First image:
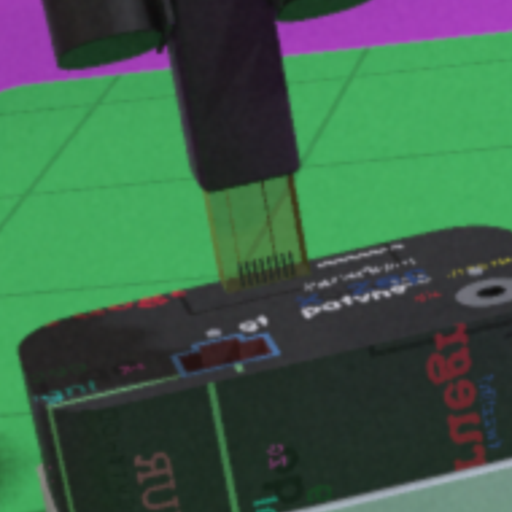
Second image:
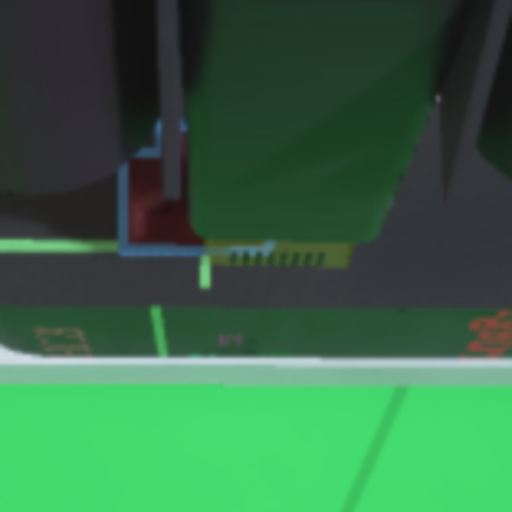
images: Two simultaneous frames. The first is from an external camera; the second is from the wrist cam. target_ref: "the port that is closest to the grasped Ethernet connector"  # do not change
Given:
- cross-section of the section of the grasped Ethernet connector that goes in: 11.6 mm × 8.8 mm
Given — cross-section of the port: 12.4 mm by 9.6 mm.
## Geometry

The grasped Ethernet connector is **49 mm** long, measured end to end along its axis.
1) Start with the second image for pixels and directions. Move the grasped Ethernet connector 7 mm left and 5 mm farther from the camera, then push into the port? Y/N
Yes. It's already straight, so go ahead.
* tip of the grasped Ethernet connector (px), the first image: [264, 277]
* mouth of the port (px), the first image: [225, 355]
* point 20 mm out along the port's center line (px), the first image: [199, 218]
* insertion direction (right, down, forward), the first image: [0.17, 0.87, 0.46]
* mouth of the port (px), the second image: [196, 202]
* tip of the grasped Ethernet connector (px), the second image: [276, 223]
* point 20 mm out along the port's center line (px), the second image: [194, 111]
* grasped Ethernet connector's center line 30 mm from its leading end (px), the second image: [303, 59]
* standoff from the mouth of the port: 12 mm
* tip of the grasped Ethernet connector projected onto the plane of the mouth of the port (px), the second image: [269, 264]
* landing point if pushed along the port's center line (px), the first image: [279, 356]
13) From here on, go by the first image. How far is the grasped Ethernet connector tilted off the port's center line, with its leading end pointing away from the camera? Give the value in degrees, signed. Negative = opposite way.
0
